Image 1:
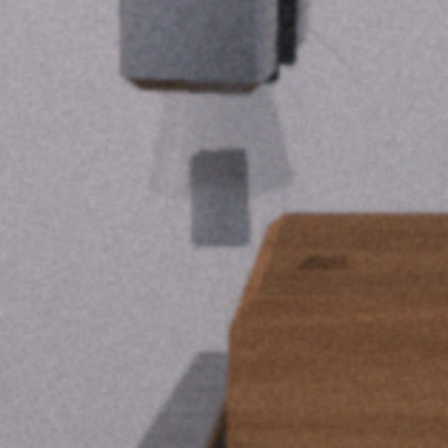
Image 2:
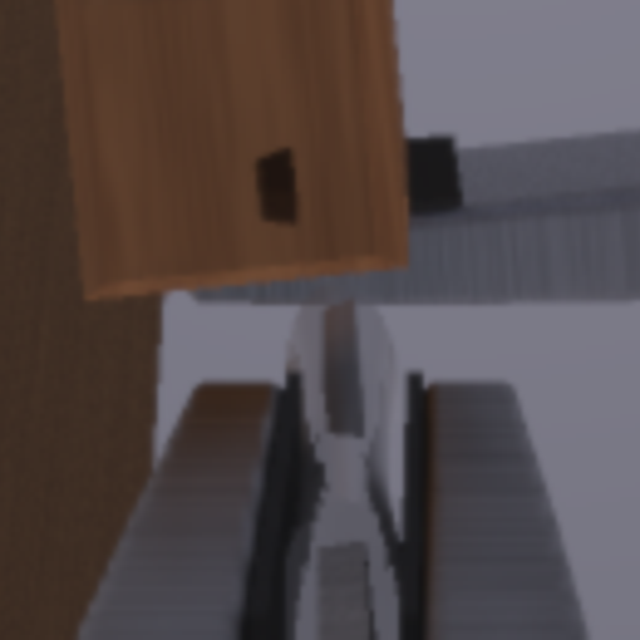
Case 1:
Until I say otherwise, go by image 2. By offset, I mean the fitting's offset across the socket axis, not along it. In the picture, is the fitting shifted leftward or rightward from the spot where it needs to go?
It's shifted rightward.

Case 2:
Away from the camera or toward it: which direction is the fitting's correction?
Toward the camera.

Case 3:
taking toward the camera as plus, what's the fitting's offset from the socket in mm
-9.2 mm

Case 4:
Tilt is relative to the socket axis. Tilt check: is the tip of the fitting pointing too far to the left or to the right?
left

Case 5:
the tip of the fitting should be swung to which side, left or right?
right
